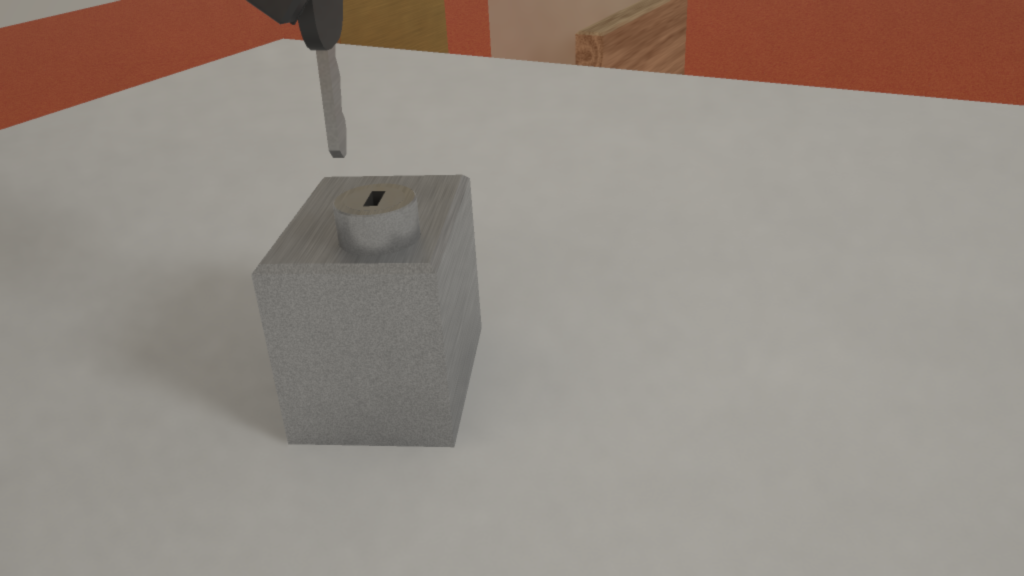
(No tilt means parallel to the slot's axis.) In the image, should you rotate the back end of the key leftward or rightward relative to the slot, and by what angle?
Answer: Leftward, 1.5°
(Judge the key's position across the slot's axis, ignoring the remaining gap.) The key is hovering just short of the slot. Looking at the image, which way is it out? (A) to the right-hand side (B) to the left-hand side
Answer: B
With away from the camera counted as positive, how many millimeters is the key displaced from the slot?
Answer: 10.1 mm
